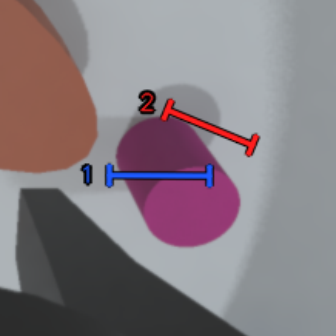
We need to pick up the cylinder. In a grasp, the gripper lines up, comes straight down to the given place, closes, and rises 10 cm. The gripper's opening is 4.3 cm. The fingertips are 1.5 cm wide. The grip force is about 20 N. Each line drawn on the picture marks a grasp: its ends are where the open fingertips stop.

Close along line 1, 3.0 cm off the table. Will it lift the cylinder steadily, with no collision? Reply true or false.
false
